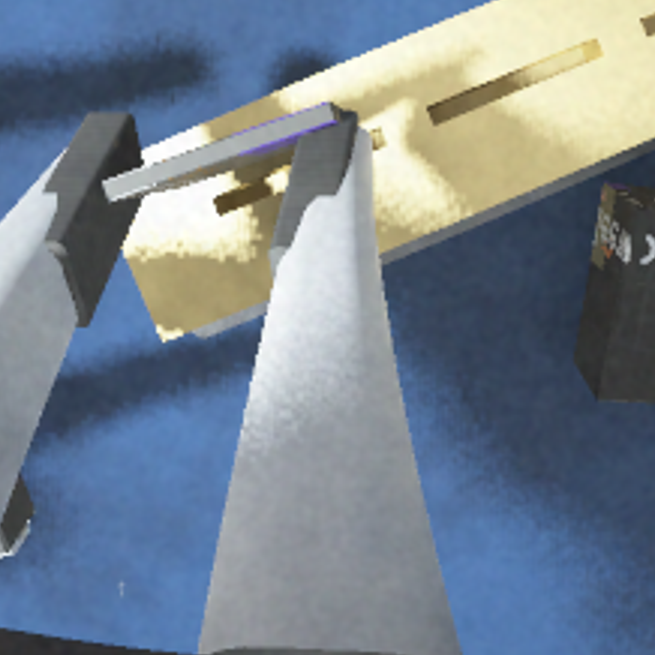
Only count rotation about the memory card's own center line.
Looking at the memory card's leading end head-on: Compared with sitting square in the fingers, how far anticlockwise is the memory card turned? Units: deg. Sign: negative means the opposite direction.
-19

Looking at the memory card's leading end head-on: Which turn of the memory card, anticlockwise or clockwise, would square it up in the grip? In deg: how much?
Anticlockwise, 19 degrees
